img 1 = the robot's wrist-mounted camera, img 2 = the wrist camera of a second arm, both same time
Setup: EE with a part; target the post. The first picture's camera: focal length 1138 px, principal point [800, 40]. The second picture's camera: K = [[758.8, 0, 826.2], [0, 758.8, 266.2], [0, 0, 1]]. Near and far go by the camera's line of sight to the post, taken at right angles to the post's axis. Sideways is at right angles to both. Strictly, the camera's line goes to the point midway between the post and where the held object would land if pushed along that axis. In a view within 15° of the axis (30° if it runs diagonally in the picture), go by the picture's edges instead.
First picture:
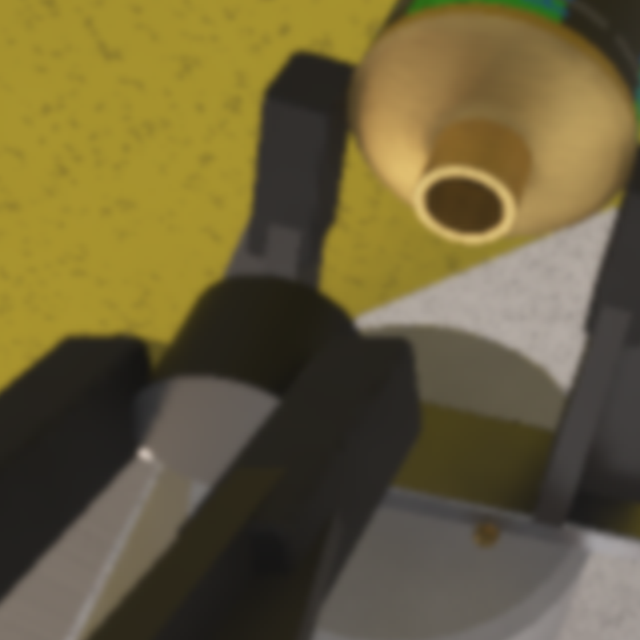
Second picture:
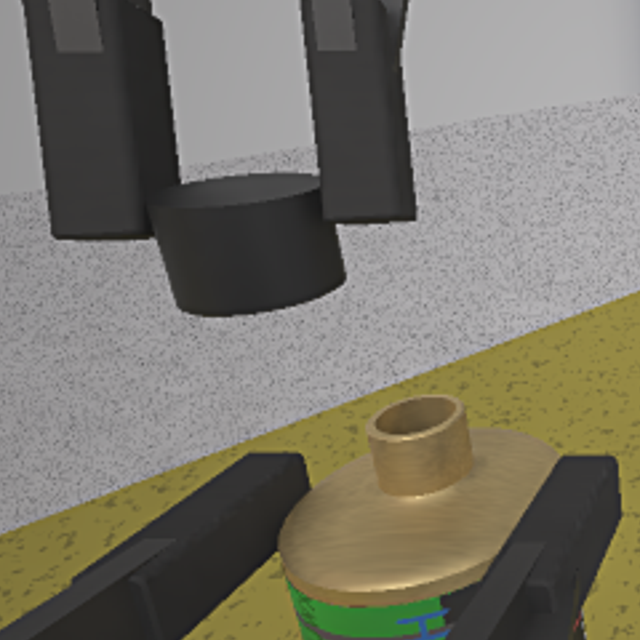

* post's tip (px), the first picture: [464, 206]
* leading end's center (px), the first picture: [279, 330]
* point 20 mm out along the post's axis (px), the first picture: [423, 310]
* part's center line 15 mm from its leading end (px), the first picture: [228, 429]
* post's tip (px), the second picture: [416, 415]
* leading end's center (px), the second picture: [266, 290]
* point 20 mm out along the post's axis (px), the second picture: [395, 306]
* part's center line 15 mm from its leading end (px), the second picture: [242, 195]
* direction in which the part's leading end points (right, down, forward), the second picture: [-0.01, 0.94, 0.34]
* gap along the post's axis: 24.4 mm
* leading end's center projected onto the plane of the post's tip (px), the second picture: [301, 428]
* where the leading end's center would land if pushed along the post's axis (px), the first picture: [346, 200]
